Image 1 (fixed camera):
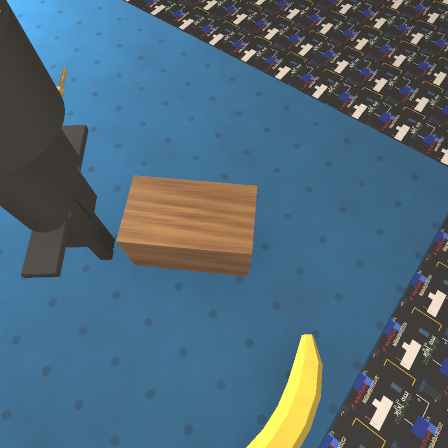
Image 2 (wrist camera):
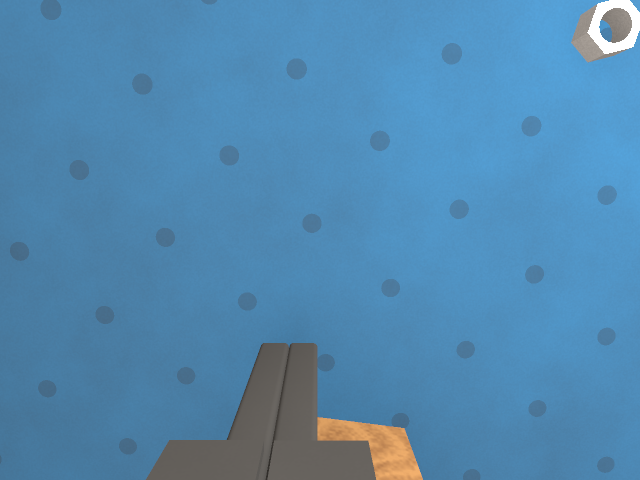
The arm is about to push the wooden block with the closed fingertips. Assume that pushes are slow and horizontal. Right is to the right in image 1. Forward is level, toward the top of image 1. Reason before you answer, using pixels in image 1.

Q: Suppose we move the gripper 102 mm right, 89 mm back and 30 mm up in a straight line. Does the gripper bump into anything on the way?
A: Path of the gripper's tip: [107, 249] to [218, 349]
Height above the table: 5 mm to 35 mm
After 27 mm, a finger hits the wooden block at [127, 255].
Answer: Yes.
